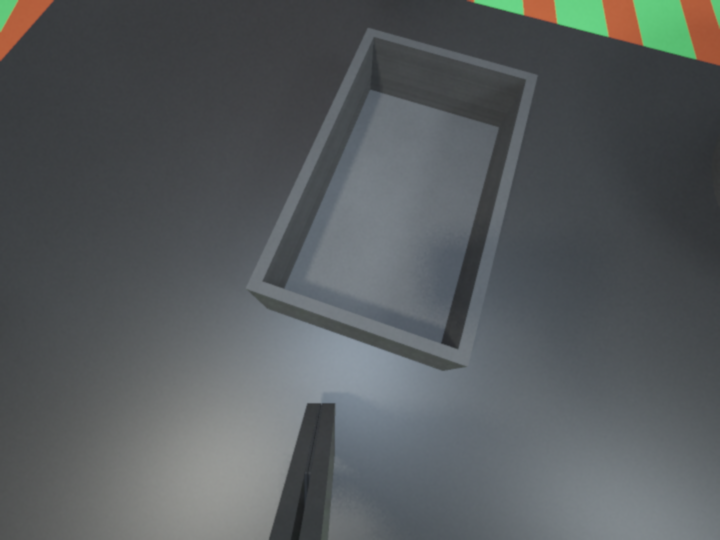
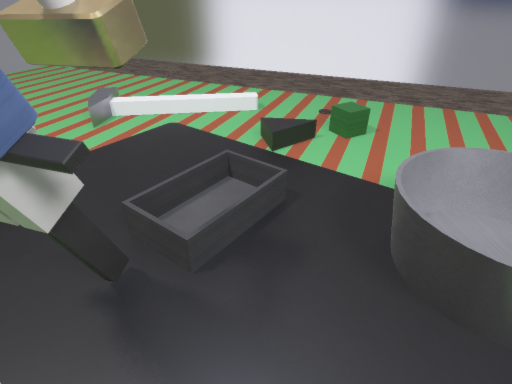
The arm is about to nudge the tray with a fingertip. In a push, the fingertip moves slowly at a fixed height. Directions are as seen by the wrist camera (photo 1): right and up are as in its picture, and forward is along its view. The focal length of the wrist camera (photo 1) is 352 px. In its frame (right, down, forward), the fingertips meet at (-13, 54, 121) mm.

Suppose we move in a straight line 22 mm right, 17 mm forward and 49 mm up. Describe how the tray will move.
It slides along with almost no turn.

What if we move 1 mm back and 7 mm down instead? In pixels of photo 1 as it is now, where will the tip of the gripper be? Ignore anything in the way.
(320, 449)

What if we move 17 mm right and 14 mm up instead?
(370, 387)

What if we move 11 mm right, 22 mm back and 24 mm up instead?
(351, 378)
